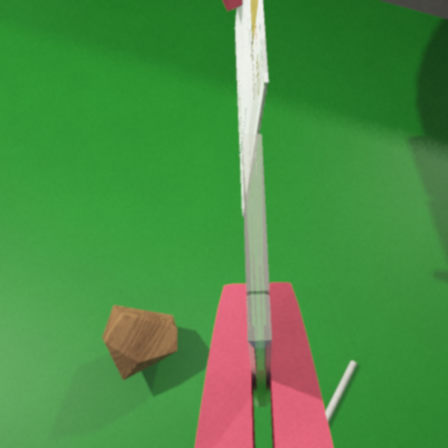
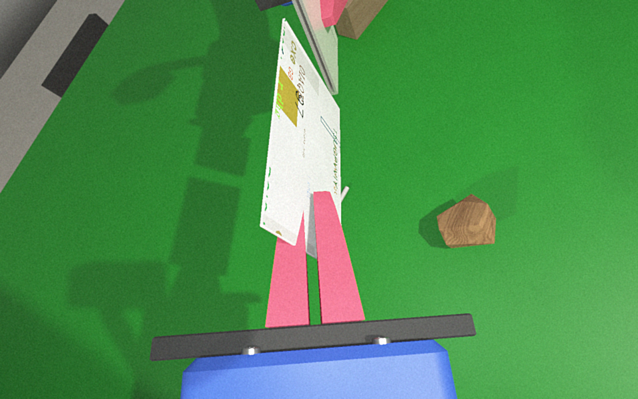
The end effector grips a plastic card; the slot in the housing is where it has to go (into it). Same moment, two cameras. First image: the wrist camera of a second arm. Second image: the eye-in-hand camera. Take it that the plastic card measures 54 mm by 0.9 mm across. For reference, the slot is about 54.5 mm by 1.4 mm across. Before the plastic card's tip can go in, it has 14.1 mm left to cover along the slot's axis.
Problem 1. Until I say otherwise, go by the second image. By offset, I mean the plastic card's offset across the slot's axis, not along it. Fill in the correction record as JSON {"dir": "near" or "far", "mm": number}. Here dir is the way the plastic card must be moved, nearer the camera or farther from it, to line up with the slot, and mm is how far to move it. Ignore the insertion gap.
{"dir": "far", "mm": 2}
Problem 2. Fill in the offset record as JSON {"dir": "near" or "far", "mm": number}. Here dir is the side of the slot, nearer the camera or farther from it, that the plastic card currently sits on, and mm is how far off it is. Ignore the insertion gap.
{"dir": "near", "mm": 2}
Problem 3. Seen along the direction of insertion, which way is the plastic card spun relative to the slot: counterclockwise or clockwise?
It's spun counterclockwise.
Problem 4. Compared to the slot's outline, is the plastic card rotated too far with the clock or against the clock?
against
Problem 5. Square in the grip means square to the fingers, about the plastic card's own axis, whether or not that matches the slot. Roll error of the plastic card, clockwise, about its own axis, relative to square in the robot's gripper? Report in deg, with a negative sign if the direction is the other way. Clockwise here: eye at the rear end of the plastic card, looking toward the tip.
-26
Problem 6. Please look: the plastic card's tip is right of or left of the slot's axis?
left
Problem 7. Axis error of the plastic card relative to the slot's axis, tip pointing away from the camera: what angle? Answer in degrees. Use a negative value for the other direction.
1
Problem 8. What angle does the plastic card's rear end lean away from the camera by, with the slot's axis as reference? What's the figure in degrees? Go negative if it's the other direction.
-1
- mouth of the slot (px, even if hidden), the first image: [254, 212]
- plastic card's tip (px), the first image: [252, 162]
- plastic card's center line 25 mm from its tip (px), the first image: [249, 92]
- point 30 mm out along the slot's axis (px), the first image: [251, 124]
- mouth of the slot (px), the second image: [317, 52]
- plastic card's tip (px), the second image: [315, 70]
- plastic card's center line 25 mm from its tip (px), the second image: [313, 112]
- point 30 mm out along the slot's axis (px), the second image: [316, 101]
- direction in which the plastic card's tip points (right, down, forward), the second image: [0.01, -0.89, 0.45]
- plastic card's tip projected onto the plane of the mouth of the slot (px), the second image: [316, 48]
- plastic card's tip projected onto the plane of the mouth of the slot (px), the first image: [254, 206]
